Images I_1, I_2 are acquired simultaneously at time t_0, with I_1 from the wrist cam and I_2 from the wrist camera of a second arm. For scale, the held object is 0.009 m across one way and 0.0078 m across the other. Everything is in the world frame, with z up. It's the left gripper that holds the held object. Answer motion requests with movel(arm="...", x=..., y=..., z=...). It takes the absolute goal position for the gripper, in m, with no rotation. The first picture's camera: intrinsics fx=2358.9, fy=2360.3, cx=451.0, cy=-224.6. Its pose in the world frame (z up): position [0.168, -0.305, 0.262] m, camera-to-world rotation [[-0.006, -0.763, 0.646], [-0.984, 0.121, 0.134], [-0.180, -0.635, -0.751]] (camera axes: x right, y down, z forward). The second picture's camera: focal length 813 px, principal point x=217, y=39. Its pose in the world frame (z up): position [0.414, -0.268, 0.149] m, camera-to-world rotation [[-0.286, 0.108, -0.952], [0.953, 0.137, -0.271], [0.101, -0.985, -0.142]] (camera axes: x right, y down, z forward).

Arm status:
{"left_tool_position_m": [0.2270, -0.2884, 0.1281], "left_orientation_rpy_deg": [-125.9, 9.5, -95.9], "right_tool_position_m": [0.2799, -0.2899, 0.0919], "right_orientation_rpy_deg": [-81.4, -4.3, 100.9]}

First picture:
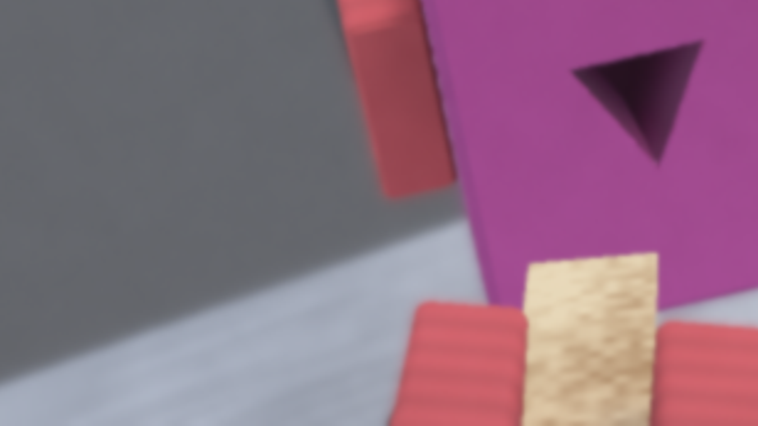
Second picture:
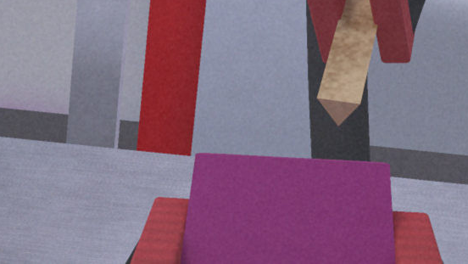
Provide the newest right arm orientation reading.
[-81.4, -4.3, 100.9]
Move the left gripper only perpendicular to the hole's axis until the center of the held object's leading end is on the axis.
movel(arm="left", x=0.2318, y=-0.2965, z=0.1314)
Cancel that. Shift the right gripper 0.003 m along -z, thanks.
movel(arm="right", x=0.2799, y=-0.2899, z=0.0889)
